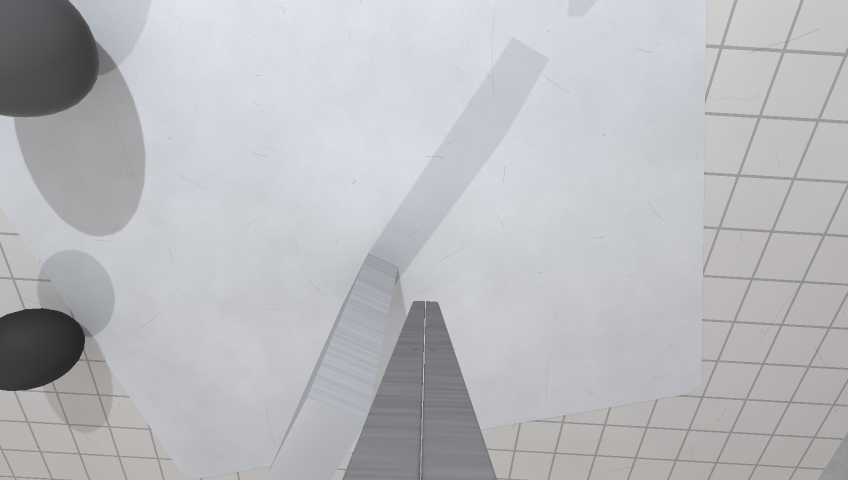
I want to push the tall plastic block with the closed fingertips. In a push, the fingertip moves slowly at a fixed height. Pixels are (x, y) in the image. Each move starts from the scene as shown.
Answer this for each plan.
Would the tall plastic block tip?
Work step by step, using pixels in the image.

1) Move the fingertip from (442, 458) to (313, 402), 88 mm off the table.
Center of mass: (350, 342)
The push is 88 mm up, and the edge of the base is 9 mm past the center of mass.
Tipping takes table friction over about 0.1, and most tables have more.
Answer: Yes.

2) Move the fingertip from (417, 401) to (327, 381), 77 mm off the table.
Center of mass: (350, 342)
The push is 77 mm up, and the edge of the base is 9 mm past the center of mass.
Tipping takes table friction over about 0.1, and most tables have more.
Answer: Yes.
